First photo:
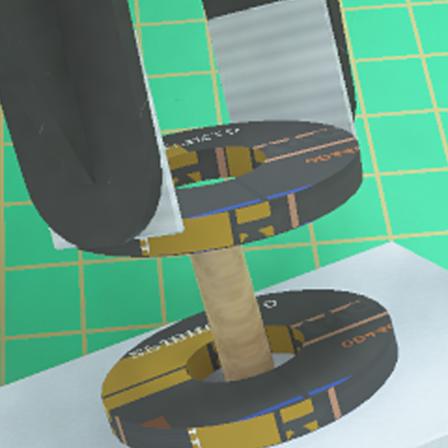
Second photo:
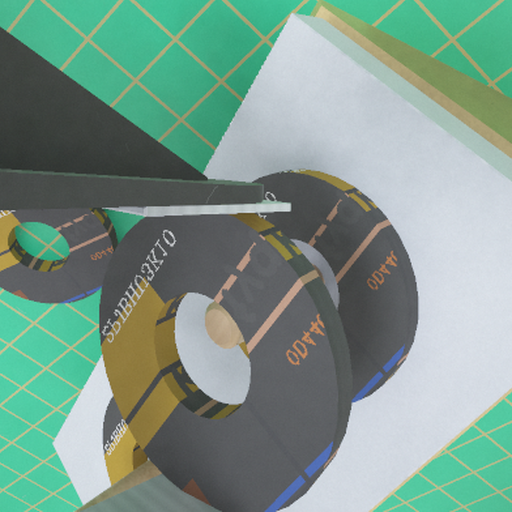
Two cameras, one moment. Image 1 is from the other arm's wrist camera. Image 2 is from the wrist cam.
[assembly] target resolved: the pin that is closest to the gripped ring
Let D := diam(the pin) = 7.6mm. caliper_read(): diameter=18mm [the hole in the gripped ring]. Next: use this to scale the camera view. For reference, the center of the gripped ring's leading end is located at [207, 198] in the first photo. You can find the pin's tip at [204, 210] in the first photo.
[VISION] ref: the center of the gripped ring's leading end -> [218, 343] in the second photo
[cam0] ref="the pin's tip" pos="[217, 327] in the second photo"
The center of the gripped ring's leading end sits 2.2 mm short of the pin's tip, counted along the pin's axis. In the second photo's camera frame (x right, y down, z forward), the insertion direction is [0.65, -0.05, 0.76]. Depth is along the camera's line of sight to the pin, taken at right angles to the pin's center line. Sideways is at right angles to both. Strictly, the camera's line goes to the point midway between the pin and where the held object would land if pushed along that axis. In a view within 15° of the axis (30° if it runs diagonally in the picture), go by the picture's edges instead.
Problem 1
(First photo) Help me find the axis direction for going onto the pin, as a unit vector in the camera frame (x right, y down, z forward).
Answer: [0.27, 0.93, 0.24]

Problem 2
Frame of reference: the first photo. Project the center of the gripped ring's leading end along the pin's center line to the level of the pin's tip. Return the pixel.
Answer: [212, 213]

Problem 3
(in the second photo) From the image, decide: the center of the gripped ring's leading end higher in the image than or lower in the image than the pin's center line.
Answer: lower

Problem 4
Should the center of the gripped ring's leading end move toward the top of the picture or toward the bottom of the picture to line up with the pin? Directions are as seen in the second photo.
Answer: up

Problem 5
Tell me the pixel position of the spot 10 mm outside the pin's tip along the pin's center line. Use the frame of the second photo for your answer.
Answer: [171, 350]

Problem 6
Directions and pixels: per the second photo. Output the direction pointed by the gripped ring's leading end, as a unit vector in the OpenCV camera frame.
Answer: [0.58, -0.02, 0.81]

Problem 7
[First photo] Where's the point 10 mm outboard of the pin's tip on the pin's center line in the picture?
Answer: [185, 145]

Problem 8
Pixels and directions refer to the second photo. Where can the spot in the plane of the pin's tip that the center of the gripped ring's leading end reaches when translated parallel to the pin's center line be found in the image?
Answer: [228, 338]

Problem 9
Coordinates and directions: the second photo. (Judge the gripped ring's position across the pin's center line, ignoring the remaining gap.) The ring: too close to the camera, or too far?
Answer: Too close

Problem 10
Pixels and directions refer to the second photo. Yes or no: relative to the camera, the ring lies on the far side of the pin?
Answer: No

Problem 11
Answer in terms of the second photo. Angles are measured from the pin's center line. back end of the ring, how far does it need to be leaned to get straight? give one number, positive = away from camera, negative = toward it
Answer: +5°
